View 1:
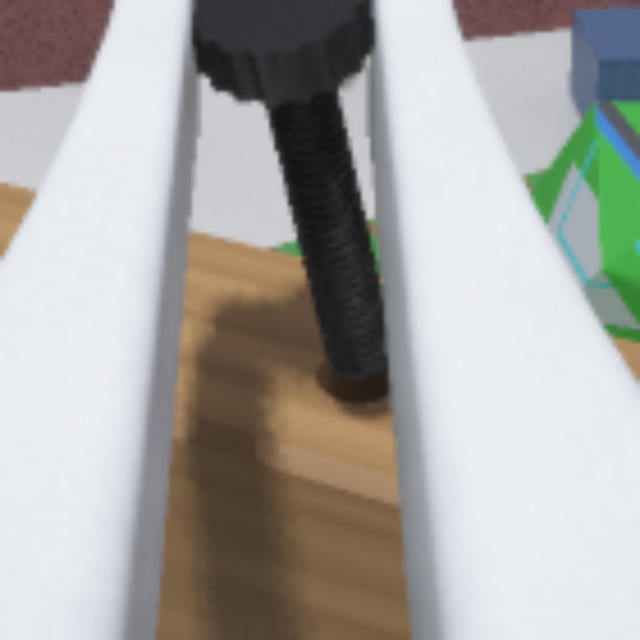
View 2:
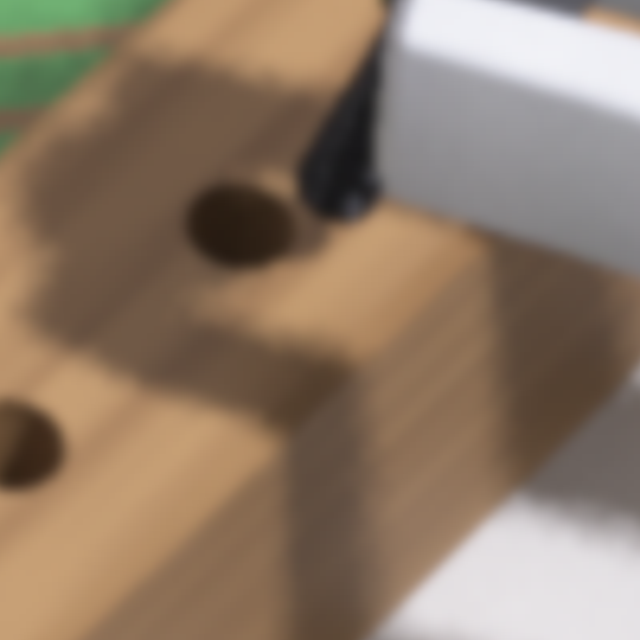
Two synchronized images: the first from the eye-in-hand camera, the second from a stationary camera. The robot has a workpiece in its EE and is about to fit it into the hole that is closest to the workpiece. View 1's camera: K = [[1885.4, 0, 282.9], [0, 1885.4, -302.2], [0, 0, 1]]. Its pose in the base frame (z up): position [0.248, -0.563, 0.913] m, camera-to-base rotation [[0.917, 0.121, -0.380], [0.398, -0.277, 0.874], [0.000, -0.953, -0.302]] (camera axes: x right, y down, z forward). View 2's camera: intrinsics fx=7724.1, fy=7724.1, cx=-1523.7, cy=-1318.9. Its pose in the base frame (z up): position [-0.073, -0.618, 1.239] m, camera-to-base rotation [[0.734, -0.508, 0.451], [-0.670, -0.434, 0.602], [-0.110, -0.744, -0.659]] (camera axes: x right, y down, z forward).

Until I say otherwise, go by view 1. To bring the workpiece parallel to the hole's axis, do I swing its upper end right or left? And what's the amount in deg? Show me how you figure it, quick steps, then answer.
Leading end at (360, 352)
30 mm back along its center line: (301, 97)
If it were straight, that would be at (365, 37)
The difference has a component of 61.4 px left
At about 12.65 px/mm, that's 61.4 / 12.65 = 4.9 mm
Its upper end leans asin(4.9 / 30) = 9° that way, so its leading end points right
Answer: 9 degrees right
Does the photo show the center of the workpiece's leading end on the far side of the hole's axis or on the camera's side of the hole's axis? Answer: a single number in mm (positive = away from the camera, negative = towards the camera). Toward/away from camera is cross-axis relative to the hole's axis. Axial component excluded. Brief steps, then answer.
View 1: leading end at (360, 352), hole at (357, 376)
View 2: leading end at (335, 186), hole at (240, 226)
Let g be the gap along the axis, d the offset away from view 1's camera, and s the offset to the right in view 1
s ≈ 0.2 mm
In view 1 it looks 1.9 mm out along the axis: 0.79 g + 0.61 d = 1.9
In view 2 it looks 6.0 mm across the axis (right is positive): -0.97 d + 0.25 s = 6.0
Solving: g = 7.1 mm, d = -6.1 mm
Answer: -6.1
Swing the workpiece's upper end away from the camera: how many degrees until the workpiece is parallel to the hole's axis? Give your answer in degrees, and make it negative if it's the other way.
15
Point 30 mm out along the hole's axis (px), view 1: (361, 78)
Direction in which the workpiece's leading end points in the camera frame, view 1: [0.17, 0.84, 0.52]
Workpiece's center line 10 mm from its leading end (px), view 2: (372, 127)
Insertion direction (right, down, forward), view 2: [0.11, 0.74, 0.66]
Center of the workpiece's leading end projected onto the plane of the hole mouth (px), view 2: (330, 251)
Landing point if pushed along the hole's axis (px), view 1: (359, 421)
